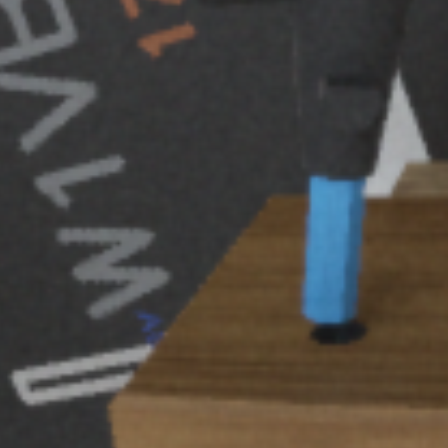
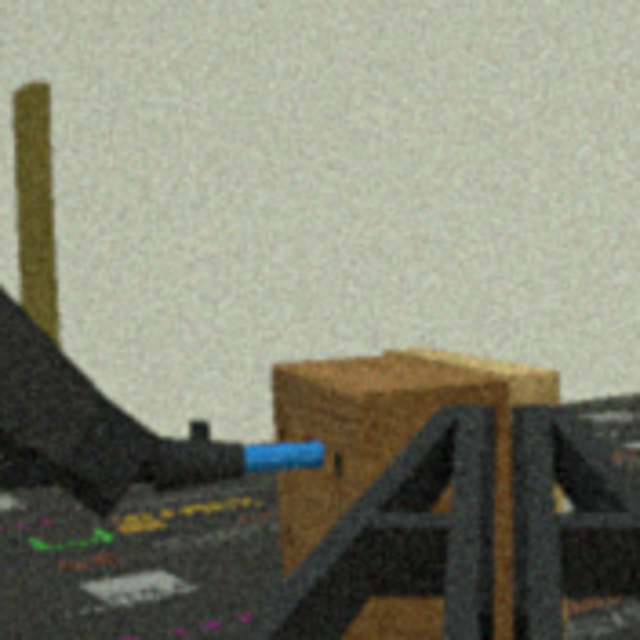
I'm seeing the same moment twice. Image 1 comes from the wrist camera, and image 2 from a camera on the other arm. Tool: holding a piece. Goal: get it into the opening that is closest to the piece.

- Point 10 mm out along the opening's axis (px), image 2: (284, 469)
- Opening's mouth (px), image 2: (338, 464)
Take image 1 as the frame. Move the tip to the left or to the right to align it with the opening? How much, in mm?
1 mm right
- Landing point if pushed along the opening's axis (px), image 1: (331, 342)
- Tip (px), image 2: (322, 455)
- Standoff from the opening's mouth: 3 mm
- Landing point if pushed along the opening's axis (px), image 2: (338, 453)
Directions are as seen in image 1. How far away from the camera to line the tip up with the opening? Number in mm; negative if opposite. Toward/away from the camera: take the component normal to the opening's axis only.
2
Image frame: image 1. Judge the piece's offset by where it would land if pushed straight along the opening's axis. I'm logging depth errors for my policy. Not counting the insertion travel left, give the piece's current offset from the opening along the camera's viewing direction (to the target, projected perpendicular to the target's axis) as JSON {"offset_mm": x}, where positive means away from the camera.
{"offset_mm": -2}
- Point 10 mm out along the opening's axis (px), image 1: (329, 231)
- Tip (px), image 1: (329, 312)
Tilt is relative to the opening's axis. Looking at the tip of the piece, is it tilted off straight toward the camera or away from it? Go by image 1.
Away
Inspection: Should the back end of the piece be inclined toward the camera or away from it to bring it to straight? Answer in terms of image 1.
The back end should be inclined 2.7° away from the camera.
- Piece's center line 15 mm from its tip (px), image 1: (339, 156)
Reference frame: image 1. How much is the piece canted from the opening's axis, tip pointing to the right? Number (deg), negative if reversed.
-8.1
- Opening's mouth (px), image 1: (338, 332)
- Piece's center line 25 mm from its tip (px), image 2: (184, 463)
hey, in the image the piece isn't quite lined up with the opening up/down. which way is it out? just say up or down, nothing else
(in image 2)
up
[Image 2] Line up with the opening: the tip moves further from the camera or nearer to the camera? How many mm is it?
0 mm
